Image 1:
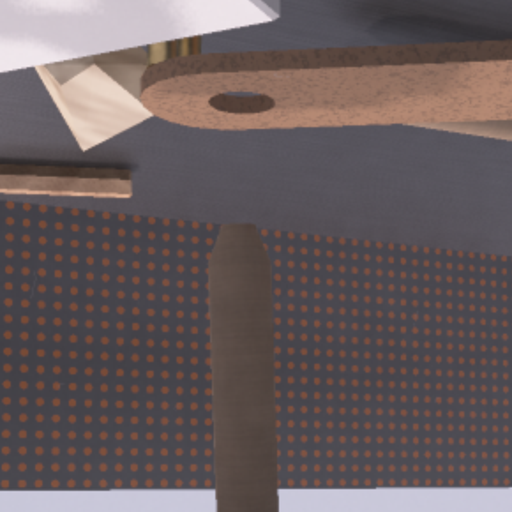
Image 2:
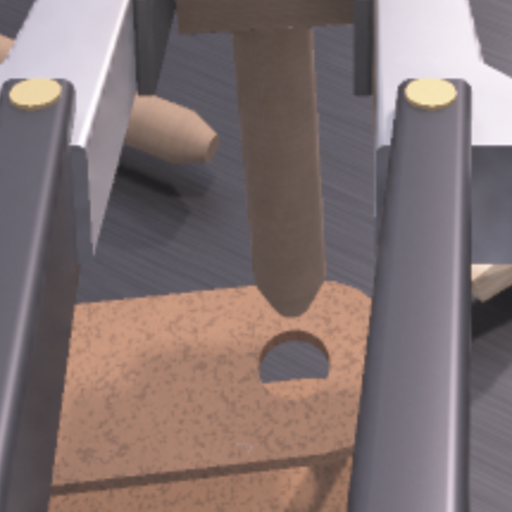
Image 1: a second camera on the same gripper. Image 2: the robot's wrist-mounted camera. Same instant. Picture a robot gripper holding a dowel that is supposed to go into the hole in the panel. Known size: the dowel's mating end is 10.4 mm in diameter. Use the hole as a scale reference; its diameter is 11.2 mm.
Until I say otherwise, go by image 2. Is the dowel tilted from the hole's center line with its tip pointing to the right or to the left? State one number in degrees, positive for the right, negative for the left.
1
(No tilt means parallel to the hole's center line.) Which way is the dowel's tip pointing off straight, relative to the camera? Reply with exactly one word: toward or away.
toward
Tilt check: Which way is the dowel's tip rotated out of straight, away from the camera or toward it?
The tip is rotated 7° toward the camera.
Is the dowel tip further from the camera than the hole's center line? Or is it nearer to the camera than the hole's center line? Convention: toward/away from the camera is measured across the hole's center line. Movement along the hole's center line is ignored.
nearer
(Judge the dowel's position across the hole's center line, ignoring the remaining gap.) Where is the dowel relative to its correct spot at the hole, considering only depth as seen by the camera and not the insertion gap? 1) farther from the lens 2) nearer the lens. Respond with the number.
2
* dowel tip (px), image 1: (238, 225)
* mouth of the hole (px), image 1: (242, 103)
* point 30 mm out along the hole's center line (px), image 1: (241, 280)
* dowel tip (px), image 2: (291, 301)
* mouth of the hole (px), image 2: (294, 364)
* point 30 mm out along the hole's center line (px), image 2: (289, 249)
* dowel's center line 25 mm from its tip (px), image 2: (282, 178)
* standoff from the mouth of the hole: 21 mm
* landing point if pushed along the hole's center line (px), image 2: (295, 381)
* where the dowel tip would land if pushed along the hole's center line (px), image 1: (239, 97)
